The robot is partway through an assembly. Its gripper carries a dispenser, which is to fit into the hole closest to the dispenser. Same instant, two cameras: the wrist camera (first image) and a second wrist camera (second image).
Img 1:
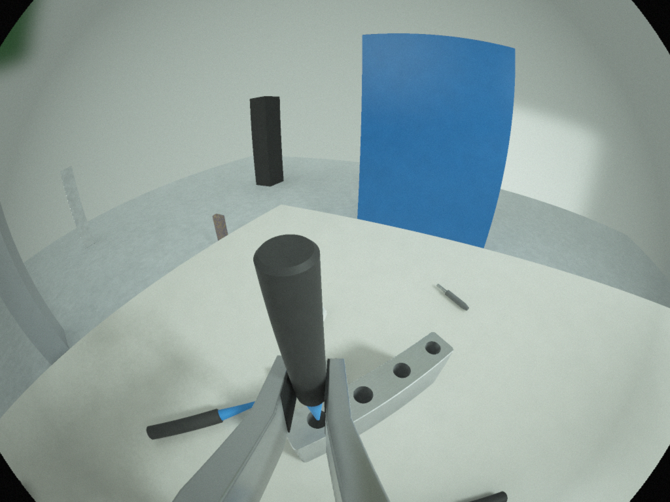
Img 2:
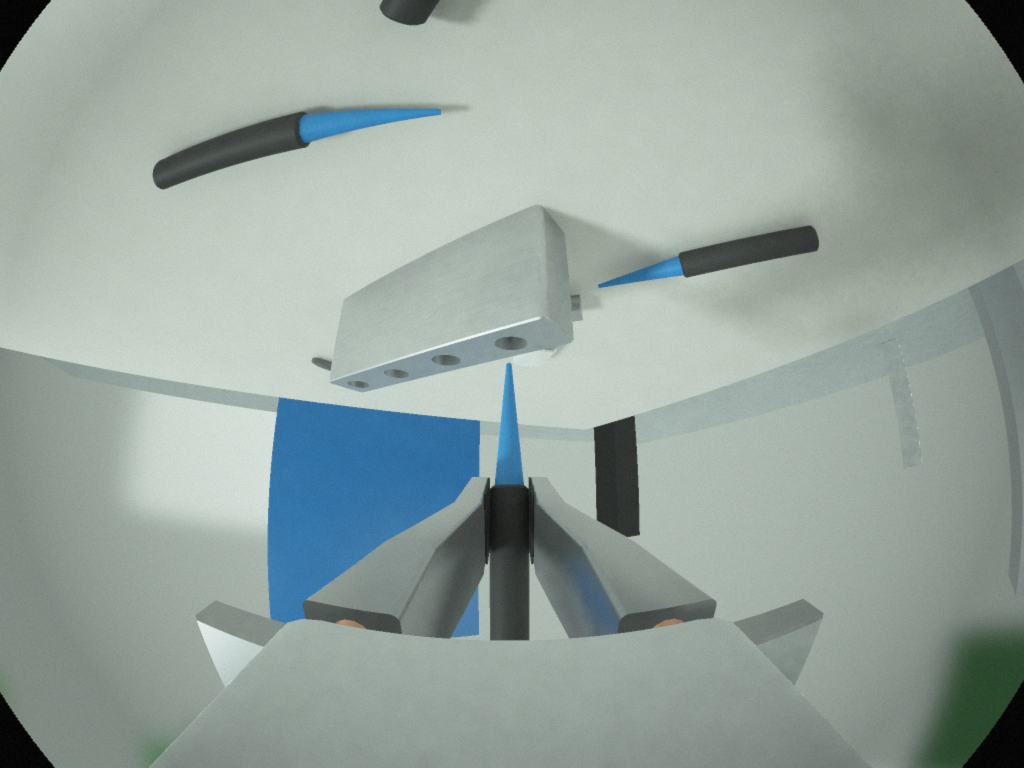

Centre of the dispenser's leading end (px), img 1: (317, 418)
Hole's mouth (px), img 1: (317, 419)
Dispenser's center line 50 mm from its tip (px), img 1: (310, 387)
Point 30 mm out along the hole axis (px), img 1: (314, 400)
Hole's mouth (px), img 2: (511, 343)
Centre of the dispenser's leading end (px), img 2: (508, 363)
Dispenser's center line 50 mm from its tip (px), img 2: (509, 505)
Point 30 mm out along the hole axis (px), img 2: (511, 422)
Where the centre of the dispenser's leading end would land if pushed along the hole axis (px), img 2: (509, 340)
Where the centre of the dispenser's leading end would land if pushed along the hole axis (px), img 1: (318, 423)
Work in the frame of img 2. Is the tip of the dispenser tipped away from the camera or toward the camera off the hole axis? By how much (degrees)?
Away, 4 deg
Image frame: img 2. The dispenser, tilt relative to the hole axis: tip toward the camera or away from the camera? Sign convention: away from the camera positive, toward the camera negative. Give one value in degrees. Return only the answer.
4
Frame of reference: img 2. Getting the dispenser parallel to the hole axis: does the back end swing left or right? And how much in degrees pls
0 deg
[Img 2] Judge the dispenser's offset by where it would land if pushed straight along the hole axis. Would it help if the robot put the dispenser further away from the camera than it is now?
Yes
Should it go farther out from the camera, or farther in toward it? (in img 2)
Farther out from the camera, 2.8 mm.
